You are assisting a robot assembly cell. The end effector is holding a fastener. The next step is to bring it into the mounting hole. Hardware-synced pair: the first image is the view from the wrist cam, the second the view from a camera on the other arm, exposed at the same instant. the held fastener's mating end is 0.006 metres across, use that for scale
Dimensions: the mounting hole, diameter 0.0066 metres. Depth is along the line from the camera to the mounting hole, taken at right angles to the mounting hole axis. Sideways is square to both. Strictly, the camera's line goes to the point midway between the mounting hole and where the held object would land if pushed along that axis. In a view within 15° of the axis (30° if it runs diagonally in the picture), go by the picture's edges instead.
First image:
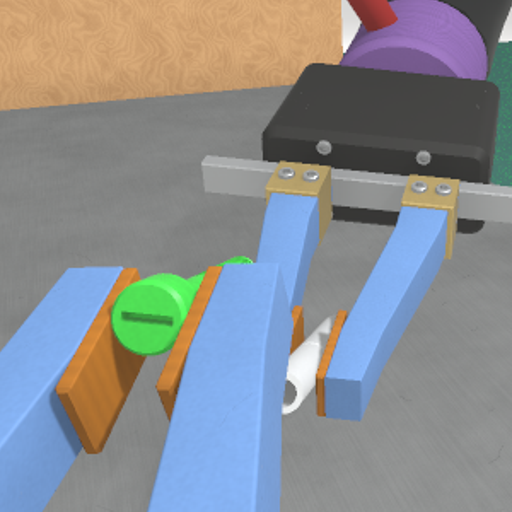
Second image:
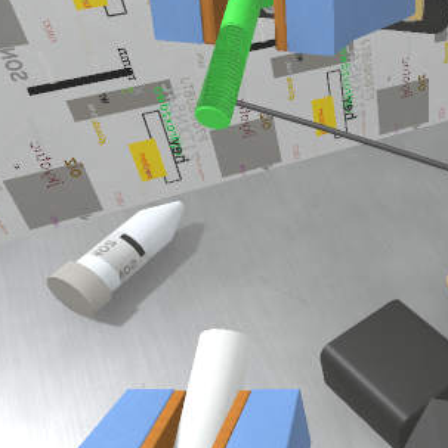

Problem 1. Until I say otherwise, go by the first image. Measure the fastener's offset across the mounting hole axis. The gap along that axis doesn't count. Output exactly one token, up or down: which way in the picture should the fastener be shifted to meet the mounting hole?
down
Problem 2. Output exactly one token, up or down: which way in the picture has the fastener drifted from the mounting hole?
up
